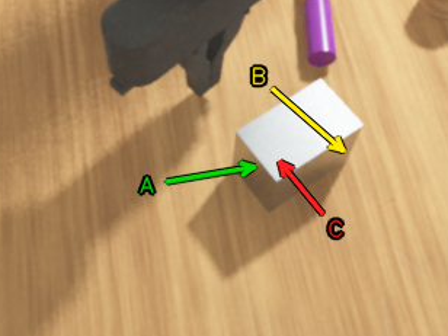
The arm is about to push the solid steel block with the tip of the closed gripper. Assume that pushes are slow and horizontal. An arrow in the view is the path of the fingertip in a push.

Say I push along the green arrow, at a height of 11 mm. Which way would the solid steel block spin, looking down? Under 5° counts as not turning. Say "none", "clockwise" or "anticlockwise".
none
